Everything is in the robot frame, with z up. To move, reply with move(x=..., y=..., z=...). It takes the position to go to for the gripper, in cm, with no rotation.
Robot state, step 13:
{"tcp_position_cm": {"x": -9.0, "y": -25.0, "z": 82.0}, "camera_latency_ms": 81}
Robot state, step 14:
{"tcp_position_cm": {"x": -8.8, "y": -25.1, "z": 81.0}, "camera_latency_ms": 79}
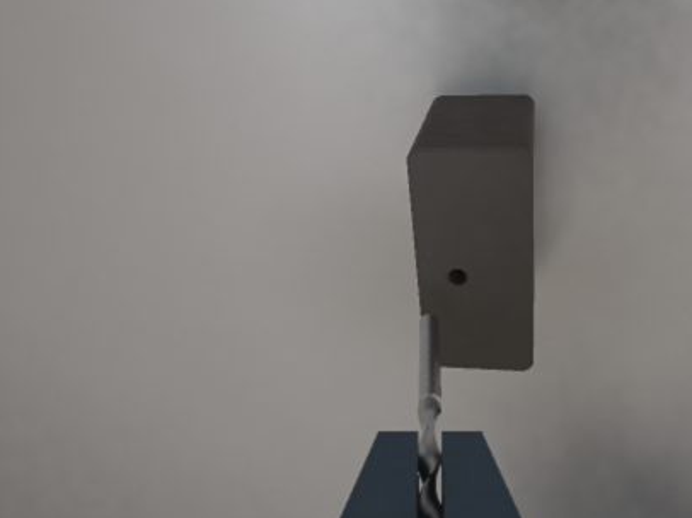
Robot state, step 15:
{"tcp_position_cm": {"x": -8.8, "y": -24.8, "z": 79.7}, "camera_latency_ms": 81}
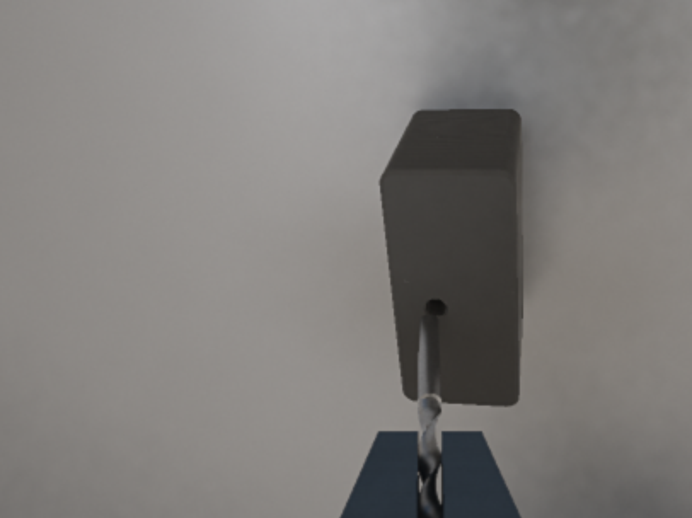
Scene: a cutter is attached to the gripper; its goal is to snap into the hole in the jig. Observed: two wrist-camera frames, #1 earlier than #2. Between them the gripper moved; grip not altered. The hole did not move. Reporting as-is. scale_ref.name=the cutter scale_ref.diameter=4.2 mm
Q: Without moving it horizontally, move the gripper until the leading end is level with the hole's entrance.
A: move(x=-8.8, y=-24.8, z=79.5)
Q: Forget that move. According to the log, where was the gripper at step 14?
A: {"x": -8.8, "y": -25.1, "z": 81.0}
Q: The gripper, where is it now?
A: {"x": -8.8, "y": -24.8, "z": 79.7}
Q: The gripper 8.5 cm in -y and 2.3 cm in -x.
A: move(x=-11.1, y=-33.3, z=79.7)
